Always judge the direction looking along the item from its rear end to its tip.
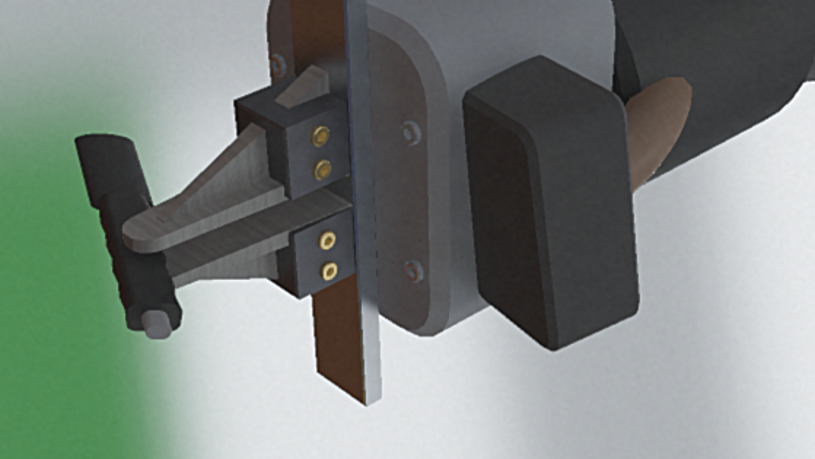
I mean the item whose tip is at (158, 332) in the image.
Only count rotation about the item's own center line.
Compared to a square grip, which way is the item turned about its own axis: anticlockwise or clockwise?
anticlockwise
